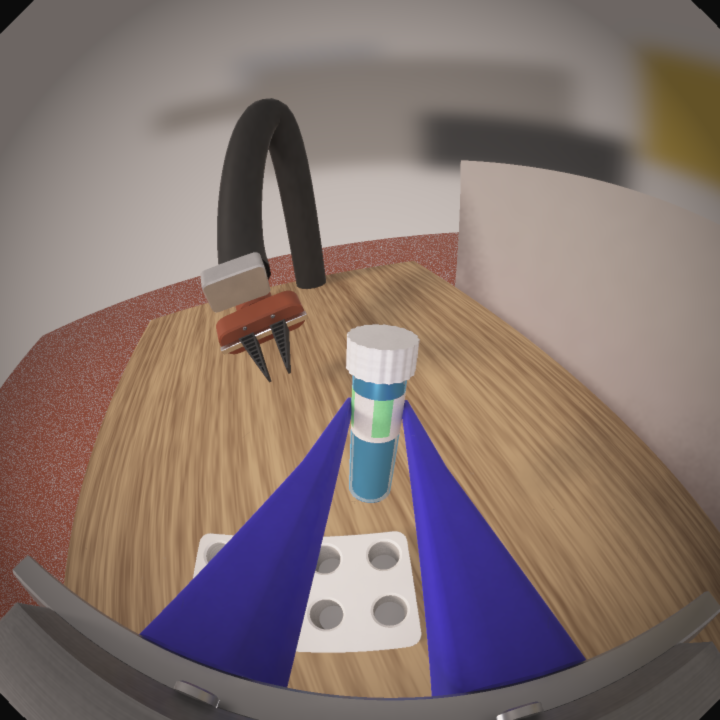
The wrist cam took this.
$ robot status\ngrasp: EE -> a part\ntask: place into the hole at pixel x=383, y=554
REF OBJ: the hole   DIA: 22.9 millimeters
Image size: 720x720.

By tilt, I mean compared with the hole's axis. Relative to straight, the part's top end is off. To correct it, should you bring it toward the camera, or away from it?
toward
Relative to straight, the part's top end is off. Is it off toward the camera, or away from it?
away
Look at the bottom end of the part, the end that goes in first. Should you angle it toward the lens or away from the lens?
away
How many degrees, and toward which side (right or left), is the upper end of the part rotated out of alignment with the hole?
6° to the right
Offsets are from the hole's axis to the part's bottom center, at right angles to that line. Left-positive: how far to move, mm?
-7 mm
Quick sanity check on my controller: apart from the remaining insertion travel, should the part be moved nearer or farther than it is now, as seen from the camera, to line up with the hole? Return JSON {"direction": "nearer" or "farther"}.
{"direction": "nearer"}
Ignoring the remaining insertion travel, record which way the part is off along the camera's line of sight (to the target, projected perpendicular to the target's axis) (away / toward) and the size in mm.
Away, 15 mm
